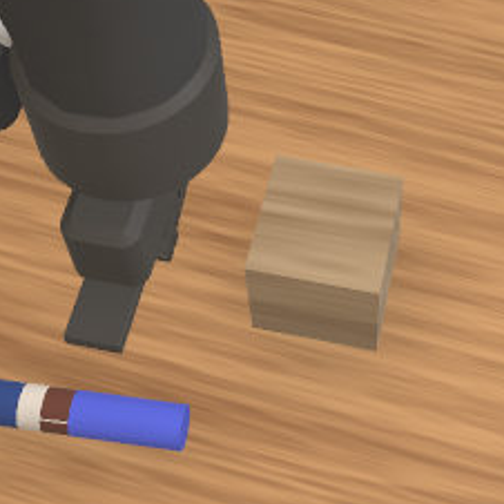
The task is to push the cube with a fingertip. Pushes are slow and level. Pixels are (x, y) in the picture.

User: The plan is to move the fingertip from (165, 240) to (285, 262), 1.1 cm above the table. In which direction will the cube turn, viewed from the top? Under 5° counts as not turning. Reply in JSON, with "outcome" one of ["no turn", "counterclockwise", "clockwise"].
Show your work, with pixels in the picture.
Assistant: In the picture, it goes mostly right.
The center of mass is at (326, 253). Projected to the push's height, it's at (327, 269).
The push's line passes through the center of mass.
Pushing right, through the center of mass, slides it with almost no turn.
Answer: {"outcome": "no turn"}
